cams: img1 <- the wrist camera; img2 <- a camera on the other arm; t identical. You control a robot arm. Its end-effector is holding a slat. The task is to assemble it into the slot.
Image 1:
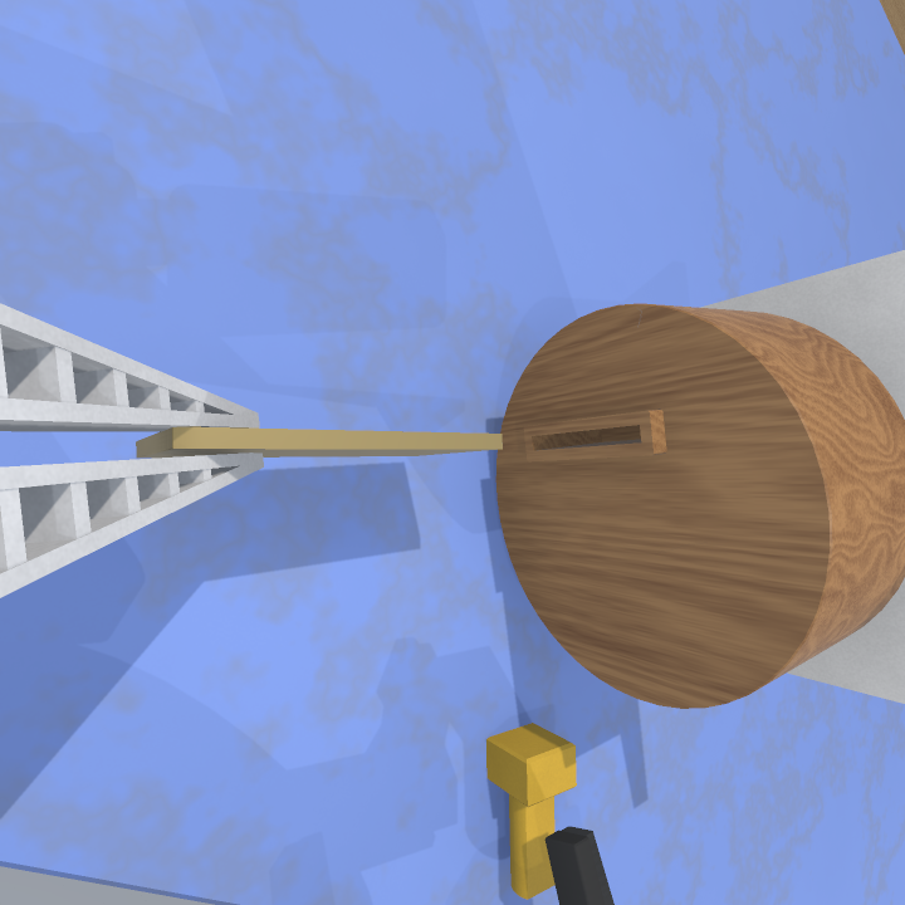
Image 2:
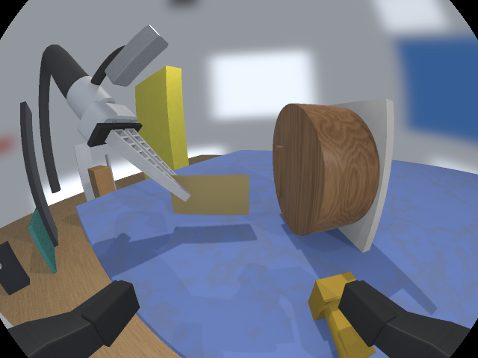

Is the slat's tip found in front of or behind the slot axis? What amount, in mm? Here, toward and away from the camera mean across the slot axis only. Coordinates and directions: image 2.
behind, 9.1 mm
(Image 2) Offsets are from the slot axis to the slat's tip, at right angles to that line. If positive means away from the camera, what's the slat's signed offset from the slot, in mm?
+9.1 mm
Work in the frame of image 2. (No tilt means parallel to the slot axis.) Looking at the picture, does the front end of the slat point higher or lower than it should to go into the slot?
lower
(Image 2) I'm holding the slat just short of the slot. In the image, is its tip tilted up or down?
Down
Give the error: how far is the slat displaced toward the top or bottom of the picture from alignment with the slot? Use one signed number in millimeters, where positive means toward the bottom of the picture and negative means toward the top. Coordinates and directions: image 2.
+20.5 mm
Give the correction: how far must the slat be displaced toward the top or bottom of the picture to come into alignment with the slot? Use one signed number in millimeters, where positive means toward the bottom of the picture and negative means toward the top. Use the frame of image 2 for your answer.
-20.5 mm
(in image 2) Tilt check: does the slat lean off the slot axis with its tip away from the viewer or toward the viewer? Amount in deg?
toward, 3.7 degrees
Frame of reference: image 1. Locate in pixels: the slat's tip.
(455,445)
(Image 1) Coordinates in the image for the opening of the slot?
(580,439)
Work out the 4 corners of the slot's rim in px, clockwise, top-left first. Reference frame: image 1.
(531,436), (639,424), (641,442), (533,450)
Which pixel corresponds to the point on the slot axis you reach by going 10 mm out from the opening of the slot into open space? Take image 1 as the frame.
(555,442)
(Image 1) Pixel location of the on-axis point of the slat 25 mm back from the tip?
(382,445)
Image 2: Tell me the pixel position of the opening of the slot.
(277,171)
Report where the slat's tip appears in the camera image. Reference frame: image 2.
(248,195)
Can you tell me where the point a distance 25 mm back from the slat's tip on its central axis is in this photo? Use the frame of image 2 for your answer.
(224,195)
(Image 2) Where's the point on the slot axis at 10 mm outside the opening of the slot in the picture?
(267,172)
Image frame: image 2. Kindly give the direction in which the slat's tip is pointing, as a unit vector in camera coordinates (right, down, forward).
[1.00, -0.01, -0.01]
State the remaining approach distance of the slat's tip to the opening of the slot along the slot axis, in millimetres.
29.1 mm
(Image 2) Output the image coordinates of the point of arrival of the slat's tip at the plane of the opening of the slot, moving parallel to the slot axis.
(276,192)
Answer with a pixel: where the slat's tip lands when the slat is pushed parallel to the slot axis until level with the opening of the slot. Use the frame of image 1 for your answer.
(529,438)
